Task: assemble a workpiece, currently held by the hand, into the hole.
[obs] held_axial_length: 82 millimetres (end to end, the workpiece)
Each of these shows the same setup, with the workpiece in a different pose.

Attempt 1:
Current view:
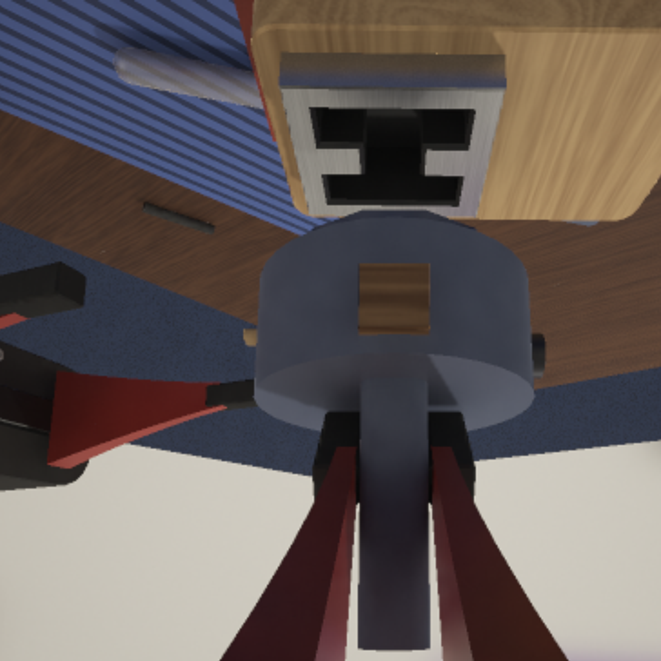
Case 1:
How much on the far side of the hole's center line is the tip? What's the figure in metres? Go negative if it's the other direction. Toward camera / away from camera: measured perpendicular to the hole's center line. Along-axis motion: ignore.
-0.0055
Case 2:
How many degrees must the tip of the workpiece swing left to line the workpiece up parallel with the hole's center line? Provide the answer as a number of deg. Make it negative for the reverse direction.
-1
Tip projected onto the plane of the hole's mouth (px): (395, 146)

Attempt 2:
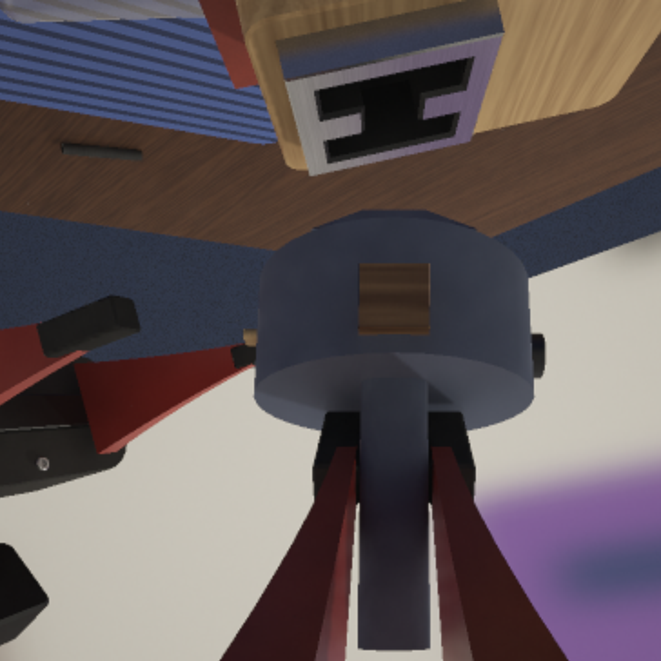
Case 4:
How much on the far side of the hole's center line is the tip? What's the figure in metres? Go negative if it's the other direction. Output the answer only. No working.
-0.0117
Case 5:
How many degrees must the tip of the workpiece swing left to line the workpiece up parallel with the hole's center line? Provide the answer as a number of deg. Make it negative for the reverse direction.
11
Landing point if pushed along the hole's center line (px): (364, 95)

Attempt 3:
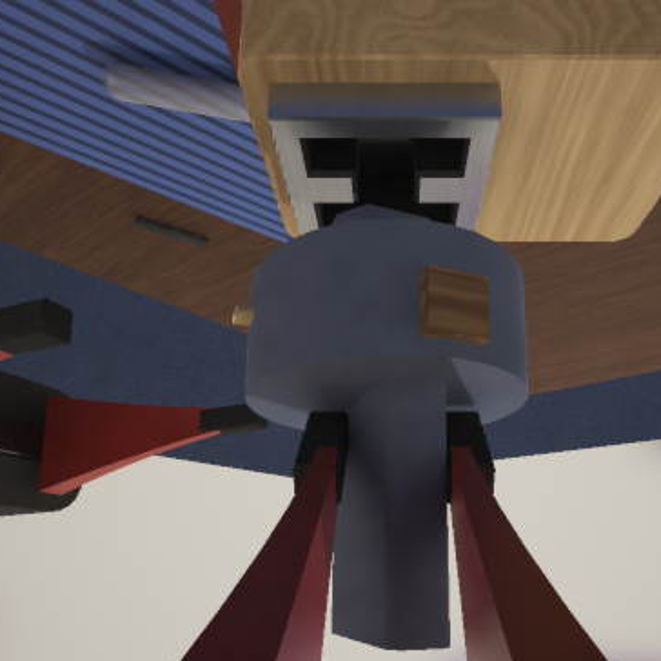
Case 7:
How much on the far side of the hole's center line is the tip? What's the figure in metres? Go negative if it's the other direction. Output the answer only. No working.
-0.0038
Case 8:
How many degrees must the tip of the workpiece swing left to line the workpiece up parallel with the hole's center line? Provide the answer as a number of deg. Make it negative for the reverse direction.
0
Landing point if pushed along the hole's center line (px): (386, 179)

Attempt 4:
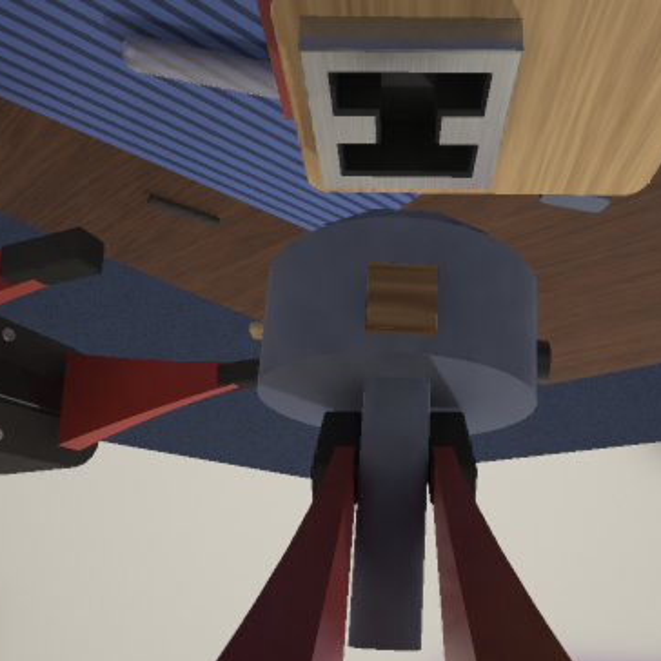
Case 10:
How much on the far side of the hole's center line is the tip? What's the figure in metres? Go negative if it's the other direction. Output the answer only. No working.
-0.0047
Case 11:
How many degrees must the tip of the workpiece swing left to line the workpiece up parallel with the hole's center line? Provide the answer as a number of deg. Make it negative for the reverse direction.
2
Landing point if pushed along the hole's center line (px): (406, 115)

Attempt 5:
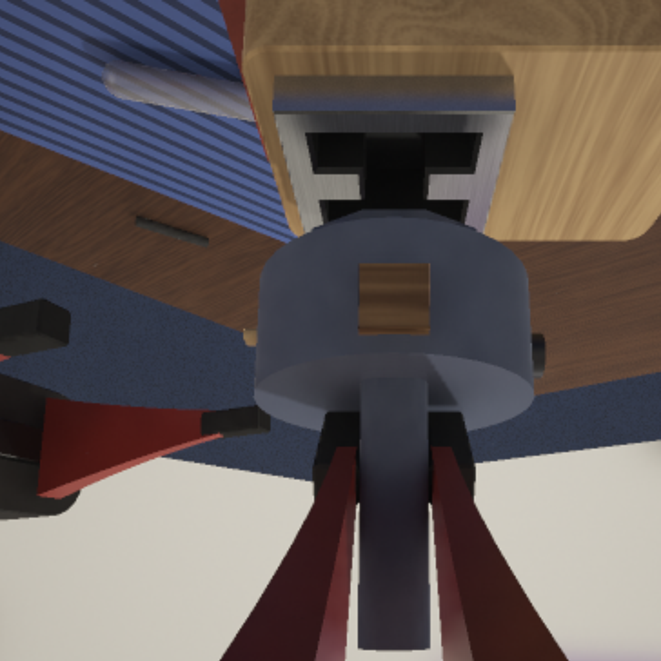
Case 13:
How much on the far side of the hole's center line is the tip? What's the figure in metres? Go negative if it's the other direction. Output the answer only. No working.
0.0000
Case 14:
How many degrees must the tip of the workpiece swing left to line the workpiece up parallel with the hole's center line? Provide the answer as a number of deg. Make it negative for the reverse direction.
0
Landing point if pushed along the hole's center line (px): (394, 187)

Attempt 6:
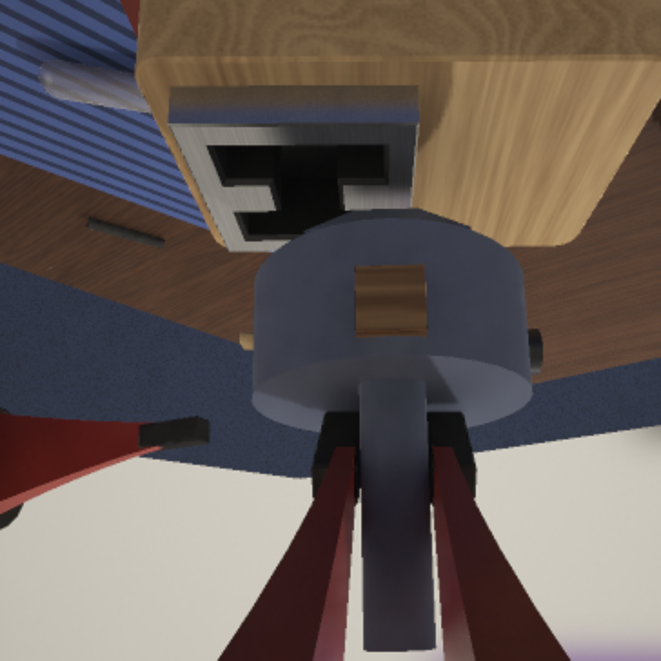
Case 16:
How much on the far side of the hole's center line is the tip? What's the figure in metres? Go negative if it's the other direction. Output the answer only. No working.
0.0006
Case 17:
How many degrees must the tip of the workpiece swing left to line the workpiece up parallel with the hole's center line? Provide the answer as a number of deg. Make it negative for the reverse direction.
0
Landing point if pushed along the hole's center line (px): (386, 201)

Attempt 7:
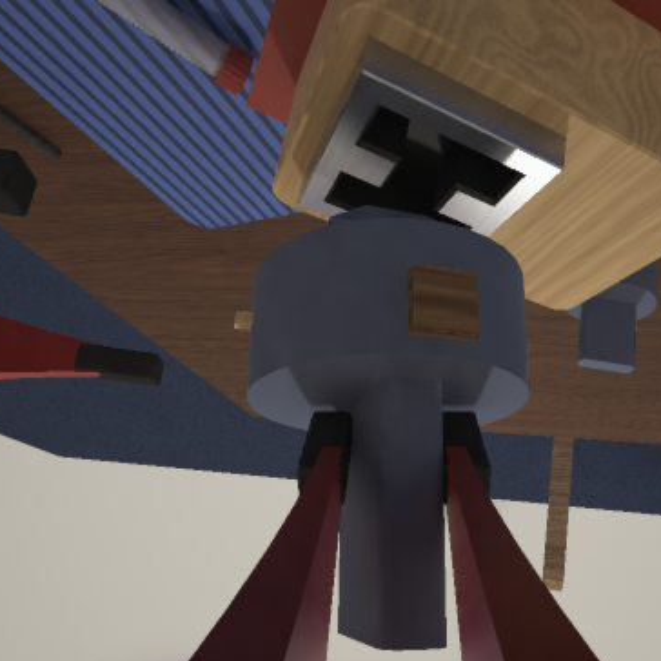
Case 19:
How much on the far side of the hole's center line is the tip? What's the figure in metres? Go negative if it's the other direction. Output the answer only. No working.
-0.0015
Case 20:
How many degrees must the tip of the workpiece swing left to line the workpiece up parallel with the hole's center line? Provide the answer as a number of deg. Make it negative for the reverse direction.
-9
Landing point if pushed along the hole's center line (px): (395, 180)

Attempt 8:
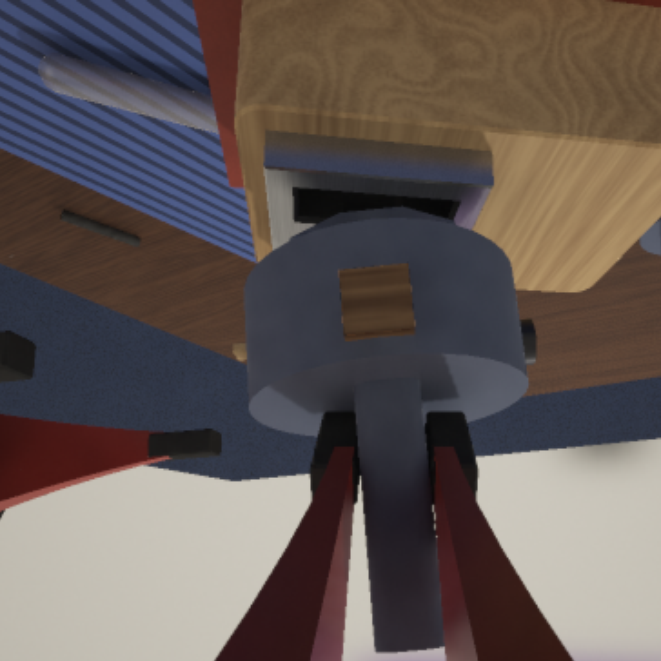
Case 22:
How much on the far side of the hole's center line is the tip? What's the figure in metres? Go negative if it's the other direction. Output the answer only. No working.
-0.0078
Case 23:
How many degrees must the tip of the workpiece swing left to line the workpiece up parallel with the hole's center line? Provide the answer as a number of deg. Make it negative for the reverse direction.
-5
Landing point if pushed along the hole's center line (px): (373, 219)
